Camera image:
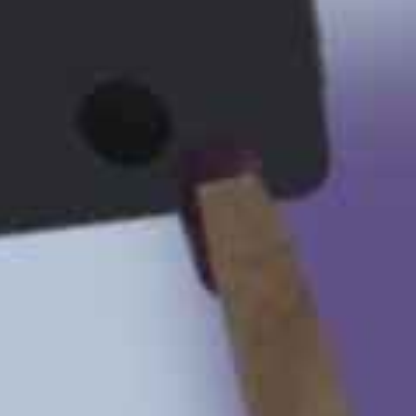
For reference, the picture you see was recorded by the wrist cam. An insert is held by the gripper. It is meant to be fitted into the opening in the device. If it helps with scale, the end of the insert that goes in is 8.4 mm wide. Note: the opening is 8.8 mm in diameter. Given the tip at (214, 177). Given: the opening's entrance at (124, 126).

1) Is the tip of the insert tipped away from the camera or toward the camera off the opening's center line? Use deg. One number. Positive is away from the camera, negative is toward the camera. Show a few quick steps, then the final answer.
Tip at (214, 177)
20 mm back along its center line: (263, 320)
If it were straight, that would be at (212, 277)
The difference has a component of 42.2 px away from the camera
At about 10.82 px/mm, that's 42.2 / 10.82 = 3.9 mm
Its rear end leans asin(3.9 / 20) = 11° that way, so its tip points toward the camera
Final answer: -11
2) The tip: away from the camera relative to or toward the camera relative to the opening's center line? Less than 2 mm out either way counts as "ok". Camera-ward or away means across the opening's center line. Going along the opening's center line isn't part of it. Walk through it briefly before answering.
Tip at (214, 177), opening at (124, 126)
Gap along the axis ≈ 15.3 mm
Pushed straight in, it lands at (215, 112)
Its miss has a component of 25.6 px toward the camera
Scale that way ≈ 9.88 px/mm
Offset = 25.6 / 9.88 = 2.6 mm
Final answer: toward
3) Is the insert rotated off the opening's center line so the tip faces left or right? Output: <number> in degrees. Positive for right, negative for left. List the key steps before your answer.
Tip at (214, 177)
20 mm back along its center line: (263, 320)
If it were straight, that would be at (212, 277)
The difference has a component of 54.9 px right
At about 12.06 px/mm, that's 54.9 / 12.06 = 4.6 mm
Its rear end leans asin(4.6 / 20) = 13° that way, so its tip points left
Final answer: -13
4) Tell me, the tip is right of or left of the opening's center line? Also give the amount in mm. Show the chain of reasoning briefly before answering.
Tip at (214, 177), opening at (124, 126)
Gap along the axis ≈ 15.3 mm
Pushed straight in, it lands at (215, 112)
Its miss has a component of 89.8 px right
Scale that way ≈ 10.4 px/mm
Offset = 89.8 / 10.4 = 8.6 mm
Final answer: 8.6 mm right
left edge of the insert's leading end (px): (170, 177)
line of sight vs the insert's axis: 38 deg
